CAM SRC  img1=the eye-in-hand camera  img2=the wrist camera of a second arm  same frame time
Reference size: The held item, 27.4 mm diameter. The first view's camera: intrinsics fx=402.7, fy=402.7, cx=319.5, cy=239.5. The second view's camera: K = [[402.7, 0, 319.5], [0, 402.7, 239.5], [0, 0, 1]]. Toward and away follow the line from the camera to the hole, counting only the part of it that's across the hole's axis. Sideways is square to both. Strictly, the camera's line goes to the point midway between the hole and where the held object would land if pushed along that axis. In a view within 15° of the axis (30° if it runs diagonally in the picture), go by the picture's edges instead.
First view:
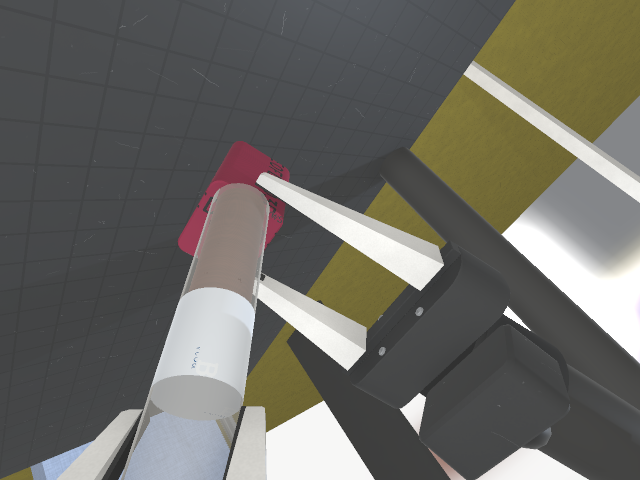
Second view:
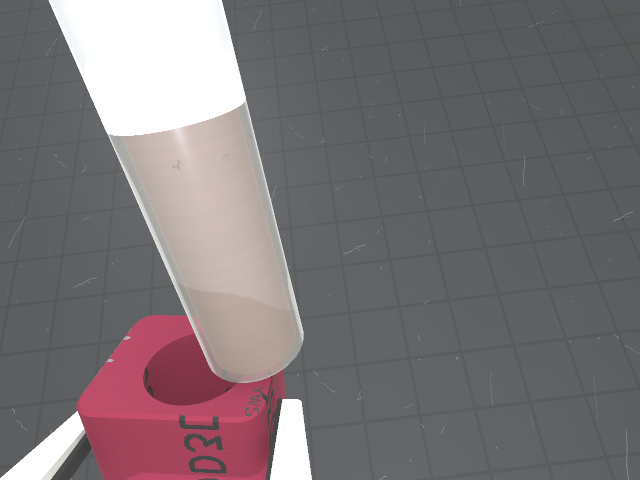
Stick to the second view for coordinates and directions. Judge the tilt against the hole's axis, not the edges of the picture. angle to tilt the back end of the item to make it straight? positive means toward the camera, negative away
-3°

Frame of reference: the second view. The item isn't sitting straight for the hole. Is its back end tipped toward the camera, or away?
Toward

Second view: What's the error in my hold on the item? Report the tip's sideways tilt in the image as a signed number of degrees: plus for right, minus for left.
10°

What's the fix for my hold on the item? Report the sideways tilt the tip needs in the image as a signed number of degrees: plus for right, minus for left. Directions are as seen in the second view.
-10°

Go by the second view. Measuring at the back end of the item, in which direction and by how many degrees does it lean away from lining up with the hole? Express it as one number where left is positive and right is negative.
+10°

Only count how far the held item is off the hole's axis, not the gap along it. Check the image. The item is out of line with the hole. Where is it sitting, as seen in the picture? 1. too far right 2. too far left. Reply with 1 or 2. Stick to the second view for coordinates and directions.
1
